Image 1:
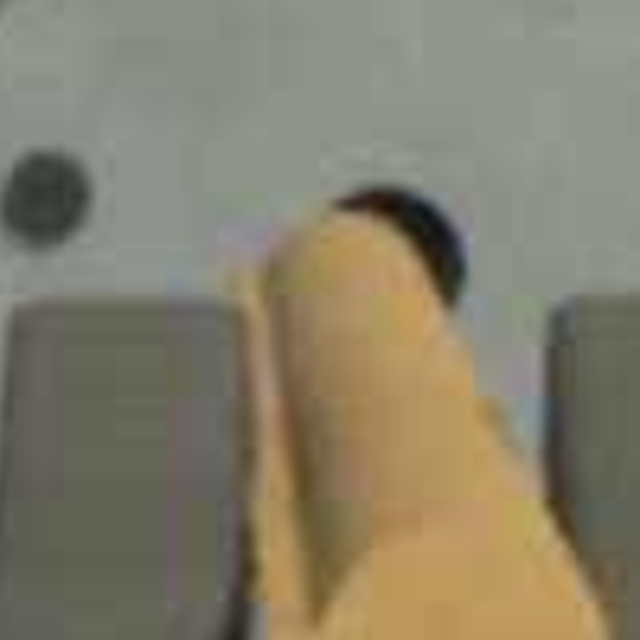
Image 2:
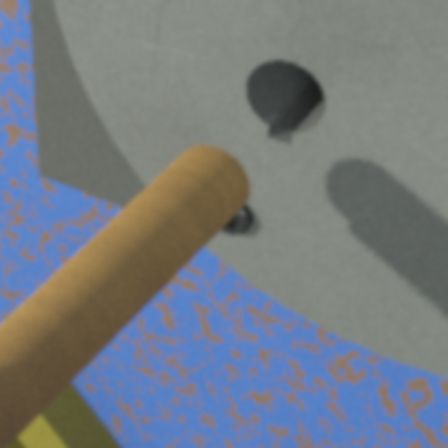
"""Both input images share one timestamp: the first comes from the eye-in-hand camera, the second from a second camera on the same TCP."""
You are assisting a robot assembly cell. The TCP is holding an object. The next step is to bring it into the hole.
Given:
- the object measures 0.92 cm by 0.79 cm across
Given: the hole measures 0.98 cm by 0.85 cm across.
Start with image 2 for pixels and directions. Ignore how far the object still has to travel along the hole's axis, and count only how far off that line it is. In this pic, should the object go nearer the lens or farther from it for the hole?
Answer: Nearer

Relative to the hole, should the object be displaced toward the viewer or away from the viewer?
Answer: Toward the viewer

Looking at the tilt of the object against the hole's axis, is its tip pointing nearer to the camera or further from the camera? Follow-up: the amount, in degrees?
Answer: further, 3.5°
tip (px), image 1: [341, 294]
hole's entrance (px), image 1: [384, 267]
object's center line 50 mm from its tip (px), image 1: [425, 557]
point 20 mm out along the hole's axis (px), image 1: [382, 333]
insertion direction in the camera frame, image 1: [0.08, -0.13, 0.99]
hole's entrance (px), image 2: [284, 97]
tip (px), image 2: [212, 180]
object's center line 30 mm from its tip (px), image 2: [34, 354]
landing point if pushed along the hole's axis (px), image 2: [277, 111]
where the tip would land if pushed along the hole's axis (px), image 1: [345, 255]
